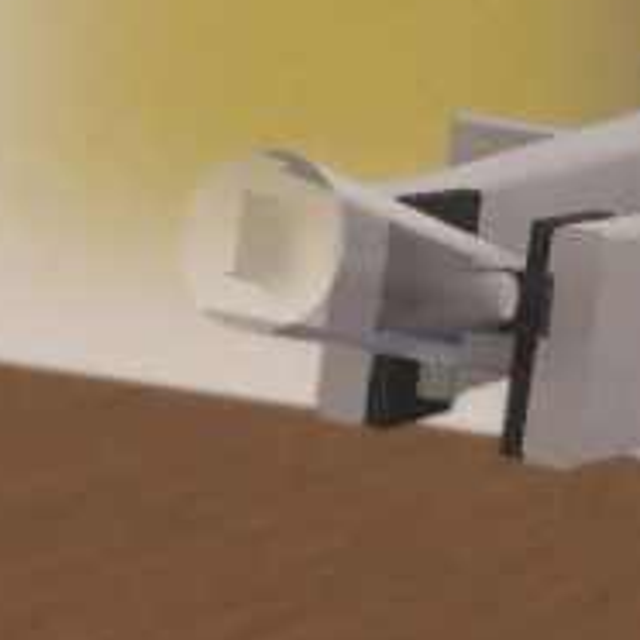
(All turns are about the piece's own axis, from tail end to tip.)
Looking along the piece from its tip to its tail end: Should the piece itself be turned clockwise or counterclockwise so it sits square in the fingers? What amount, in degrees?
Clockwise, 6°

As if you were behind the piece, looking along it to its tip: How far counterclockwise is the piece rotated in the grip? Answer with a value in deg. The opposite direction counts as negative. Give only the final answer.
-6
